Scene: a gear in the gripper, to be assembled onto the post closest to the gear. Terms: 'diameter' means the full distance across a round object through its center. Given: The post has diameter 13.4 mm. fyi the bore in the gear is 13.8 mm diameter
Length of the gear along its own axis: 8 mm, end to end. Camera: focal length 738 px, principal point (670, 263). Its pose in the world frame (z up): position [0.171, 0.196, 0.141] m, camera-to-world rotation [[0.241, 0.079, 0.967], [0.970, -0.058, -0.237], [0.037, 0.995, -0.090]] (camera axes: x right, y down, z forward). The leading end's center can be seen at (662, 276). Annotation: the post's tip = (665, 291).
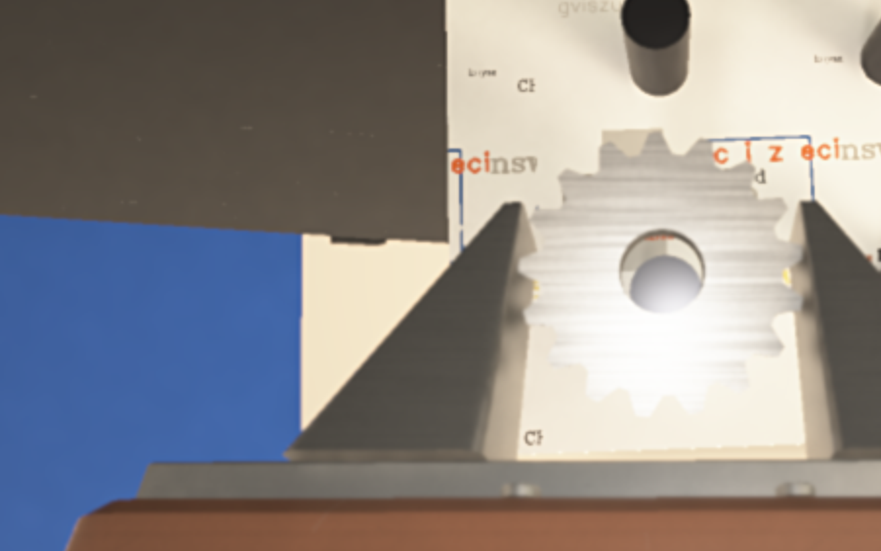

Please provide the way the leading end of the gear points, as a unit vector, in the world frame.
[0.97, -0.26, 0.02]
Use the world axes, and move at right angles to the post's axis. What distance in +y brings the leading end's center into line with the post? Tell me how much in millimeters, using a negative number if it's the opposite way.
0.4
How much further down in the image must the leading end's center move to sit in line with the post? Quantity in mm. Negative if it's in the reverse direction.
2.1
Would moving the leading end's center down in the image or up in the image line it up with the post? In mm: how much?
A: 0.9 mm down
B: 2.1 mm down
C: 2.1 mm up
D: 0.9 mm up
B
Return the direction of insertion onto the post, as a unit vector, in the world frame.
[0.97, -0.23, 0.00]
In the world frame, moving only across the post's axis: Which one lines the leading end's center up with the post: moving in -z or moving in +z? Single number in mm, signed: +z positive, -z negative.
2.1
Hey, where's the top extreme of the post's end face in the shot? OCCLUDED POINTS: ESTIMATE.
(666, 255)
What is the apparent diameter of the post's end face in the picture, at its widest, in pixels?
73 px
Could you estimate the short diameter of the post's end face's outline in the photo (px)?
73 px
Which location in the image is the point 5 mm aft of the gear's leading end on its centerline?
(662, 273)
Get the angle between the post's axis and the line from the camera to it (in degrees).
3°
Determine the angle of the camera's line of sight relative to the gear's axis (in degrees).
5°
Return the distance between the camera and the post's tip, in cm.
13.5 cm
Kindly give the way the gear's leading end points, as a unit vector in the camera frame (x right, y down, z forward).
[-0.02, 0.11, 0.99]
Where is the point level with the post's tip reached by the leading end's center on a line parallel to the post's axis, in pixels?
(663, 280)
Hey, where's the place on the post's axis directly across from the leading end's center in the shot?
(665, 288)
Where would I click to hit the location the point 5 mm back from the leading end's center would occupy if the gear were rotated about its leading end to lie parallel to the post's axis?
(661, 273)
